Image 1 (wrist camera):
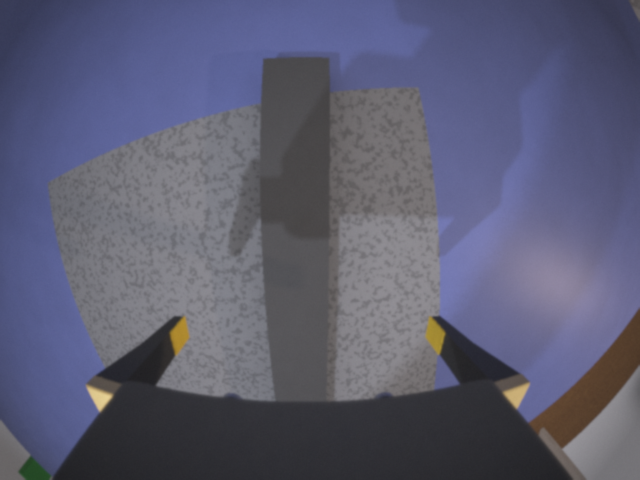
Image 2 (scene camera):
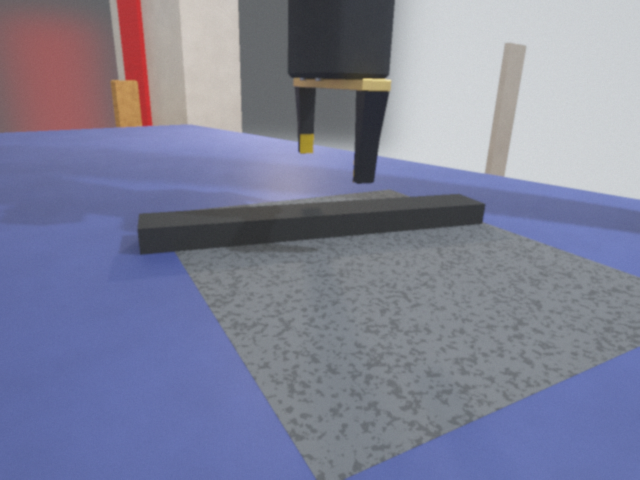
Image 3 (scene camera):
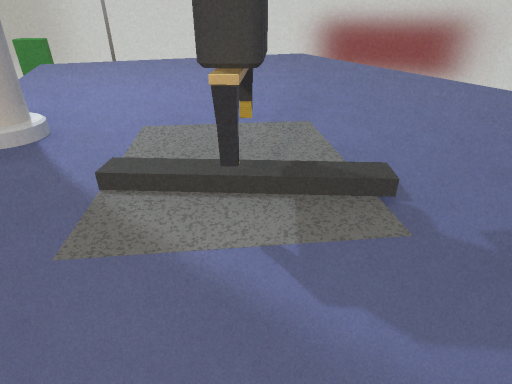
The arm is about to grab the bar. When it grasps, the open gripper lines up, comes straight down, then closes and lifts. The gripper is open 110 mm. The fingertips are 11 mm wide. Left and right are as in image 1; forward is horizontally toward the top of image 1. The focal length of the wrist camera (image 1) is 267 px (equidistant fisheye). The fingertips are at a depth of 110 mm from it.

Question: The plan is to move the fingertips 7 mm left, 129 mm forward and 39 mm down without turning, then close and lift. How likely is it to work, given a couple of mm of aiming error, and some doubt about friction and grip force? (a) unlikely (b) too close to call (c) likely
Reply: c

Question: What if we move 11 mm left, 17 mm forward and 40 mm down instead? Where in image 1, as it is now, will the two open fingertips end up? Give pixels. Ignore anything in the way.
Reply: (193, 265) and (385, 267)
